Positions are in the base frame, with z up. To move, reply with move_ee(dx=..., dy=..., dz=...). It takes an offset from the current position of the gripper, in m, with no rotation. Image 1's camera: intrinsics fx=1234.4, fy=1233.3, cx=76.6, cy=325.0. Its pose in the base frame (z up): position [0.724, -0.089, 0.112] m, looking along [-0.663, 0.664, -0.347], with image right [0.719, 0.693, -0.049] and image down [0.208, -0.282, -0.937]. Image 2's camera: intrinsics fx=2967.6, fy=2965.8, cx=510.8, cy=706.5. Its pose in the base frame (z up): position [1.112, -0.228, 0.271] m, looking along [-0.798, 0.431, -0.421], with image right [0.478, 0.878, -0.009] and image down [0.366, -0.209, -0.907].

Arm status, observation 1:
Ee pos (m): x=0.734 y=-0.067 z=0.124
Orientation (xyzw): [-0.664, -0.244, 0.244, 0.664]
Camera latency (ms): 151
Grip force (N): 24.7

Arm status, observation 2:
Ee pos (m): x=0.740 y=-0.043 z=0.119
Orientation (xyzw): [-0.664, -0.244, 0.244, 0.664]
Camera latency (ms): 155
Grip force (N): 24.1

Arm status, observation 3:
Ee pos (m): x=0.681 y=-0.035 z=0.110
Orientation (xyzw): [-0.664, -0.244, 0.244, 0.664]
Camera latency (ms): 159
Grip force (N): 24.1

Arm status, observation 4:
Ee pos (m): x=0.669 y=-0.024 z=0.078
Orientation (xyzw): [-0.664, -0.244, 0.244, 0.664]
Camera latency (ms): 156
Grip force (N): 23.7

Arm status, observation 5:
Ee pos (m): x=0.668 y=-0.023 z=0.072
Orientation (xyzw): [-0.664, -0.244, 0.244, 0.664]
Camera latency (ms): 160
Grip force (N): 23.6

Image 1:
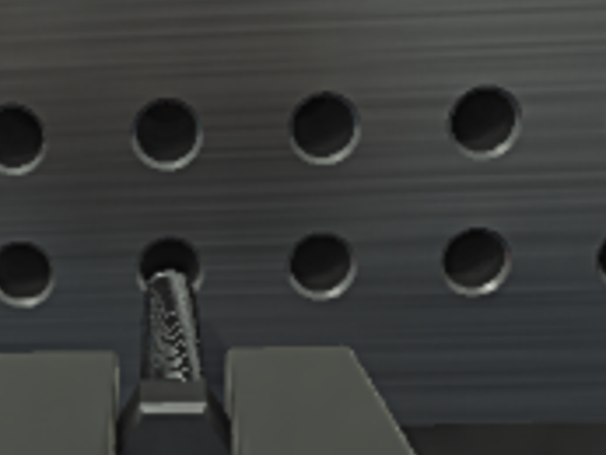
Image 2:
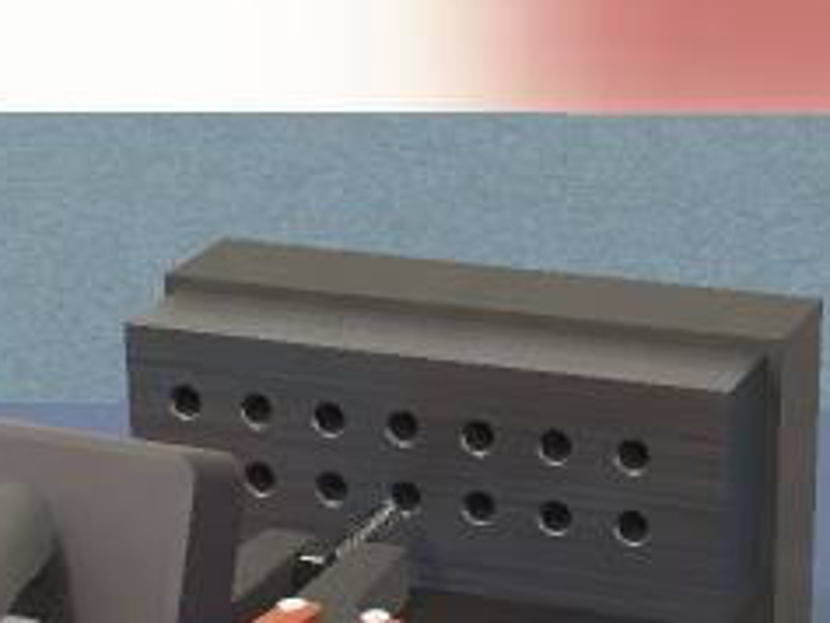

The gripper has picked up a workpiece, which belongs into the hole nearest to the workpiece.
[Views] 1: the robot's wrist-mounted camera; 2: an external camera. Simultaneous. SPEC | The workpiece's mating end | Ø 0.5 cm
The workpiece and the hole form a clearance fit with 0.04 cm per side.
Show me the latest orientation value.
[-0.664, -0.244, 0.244, 0.664]
